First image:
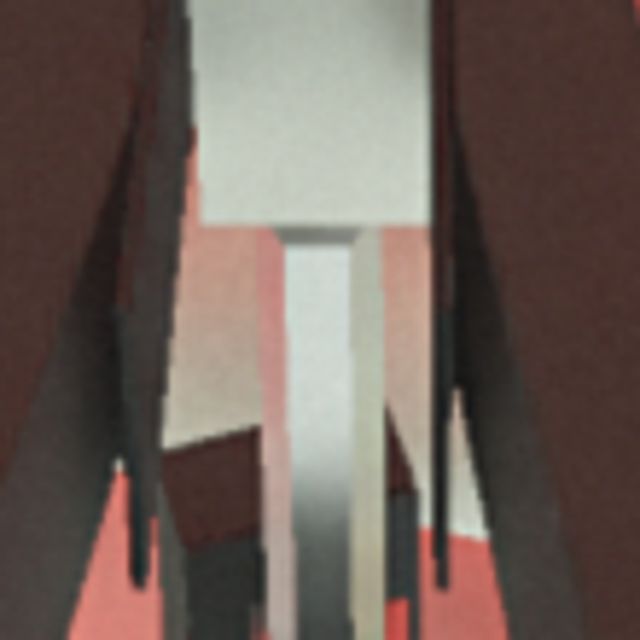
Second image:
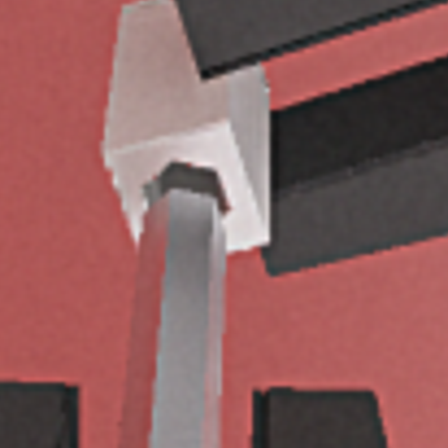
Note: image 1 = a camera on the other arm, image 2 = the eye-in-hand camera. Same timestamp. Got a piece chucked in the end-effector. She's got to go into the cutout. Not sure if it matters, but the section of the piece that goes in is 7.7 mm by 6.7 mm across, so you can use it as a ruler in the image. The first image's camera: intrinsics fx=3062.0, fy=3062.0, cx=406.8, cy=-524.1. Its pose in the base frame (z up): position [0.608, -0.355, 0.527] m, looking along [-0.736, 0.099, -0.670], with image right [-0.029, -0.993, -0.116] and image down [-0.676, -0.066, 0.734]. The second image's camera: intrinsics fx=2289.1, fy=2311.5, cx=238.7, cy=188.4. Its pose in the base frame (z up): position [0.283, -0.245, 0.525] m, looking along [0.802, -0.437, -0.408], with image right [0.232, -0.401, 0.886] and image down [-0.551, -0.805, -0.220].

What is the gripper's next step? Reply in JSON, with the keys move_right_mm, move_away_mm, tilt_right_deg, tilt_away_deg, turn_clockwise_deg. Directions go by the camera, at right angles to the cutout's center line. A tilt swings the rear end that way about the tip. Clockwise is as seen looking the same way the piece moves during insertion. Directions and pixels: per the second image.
{"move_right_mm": 0.0, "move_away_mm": 0.0, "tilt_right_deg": 0, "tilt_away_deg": 0, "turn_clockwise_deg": 0}
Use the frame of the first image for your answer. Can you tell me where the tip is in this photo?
(318, 205)
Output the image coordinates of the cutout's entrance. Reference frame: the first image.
(317, 153)
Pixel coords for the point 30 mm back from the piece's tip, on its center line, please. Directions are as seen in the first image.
(324, 526)
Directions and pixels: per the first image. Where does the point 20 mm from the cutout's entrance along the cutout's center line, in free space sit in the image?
(322, 379)
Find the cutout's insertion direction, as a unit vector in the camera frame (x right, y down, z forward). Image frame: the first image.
[0.00, -0.83, -0.55]
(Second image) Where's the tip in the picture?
(184, 224)
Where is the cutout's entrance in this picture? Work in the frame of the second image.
(185, 200)
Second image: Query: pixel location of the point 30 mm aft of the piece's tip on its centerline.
(170, 417)
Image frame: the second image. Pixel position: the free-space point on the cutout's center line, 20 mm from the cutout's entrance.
(178, 318)
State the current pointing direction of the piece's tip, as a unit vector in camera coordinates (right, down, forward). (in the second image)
[0.01, -0.48, 0.88]
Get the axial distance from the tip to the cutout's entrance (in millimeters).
4 mm
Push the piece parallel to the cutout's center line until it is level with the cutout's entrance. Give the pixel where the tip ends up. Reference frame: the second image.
(185, 200)
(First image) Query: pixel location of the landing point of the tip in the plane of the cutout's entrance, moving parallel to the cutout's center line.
(317, 153)
